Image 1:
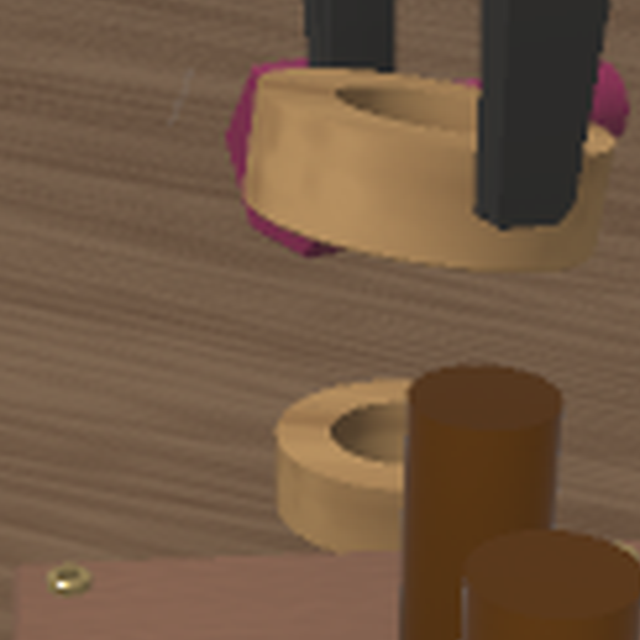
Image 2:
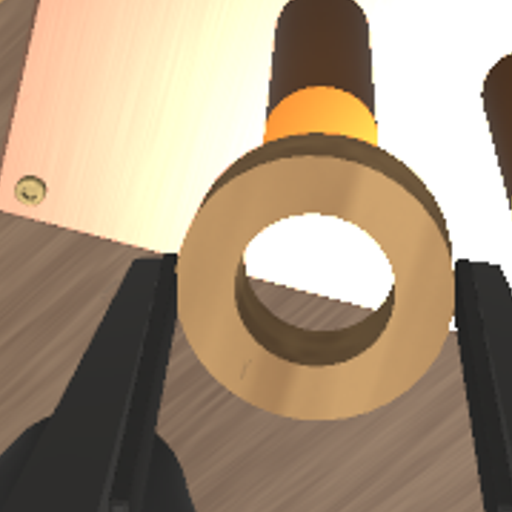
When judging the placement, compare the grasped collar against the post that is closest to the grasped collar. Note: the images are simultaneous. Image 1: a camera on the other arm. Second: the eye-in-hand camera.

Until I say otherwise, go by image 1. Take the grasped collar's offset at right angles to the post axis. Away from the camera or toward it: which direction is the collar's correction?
Away from the camera.
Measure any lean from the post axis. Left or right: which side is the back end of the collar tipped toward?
Right
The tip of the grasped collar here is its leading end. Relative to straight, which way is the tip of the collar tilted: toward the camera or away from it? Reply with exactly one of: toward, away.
toward
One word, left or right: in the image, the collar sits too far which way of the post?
left
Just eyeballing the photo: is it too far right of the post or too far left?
It's too far left.
